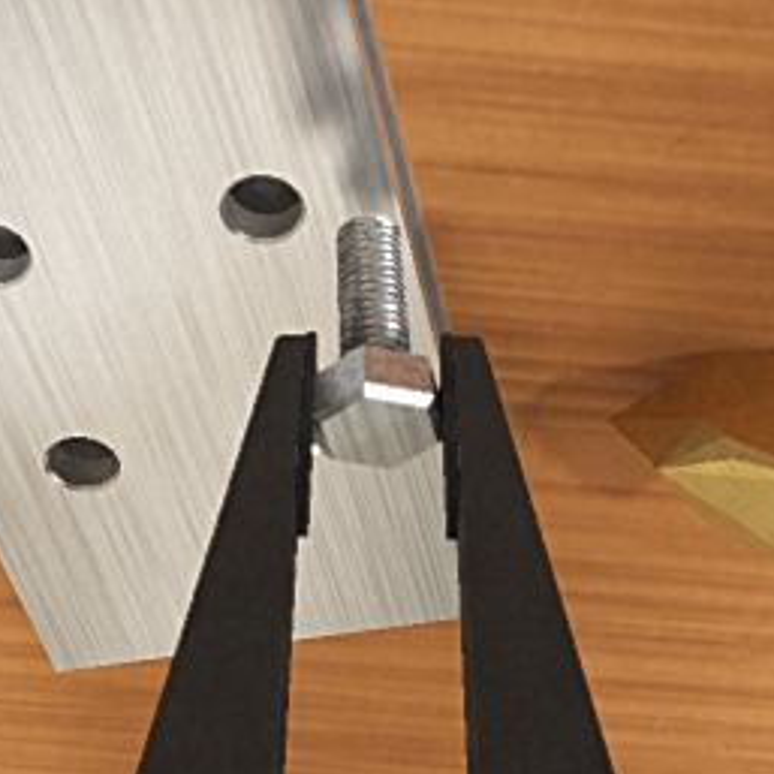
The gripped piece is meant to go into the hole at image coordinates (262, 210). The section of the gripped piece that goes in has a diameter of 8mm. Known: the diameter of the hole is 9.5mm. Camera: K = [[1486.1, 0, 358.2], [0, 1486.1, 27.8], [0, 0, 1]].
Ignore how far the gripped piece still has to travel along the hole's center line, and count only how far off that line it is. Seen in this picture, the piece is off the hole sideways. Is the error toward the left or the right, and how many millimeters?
Toward the right, 13 mm

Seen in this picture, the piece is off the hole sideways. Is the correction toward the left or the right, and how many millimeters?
Toward the left, 13 mm

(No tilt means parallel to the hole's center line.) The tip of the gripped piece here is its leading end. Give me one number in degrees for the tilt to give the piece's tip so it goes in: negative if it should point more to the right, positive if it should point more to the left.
-3.4°

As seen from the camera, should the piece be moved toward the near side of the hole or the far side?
far

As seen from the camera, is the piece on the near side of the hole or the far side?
near

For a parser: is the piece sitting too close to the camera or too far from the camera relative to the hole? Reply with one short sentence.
It is too close to the camera.

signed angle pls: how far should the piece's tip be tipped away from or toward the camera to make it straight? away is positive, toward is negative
+7.4°
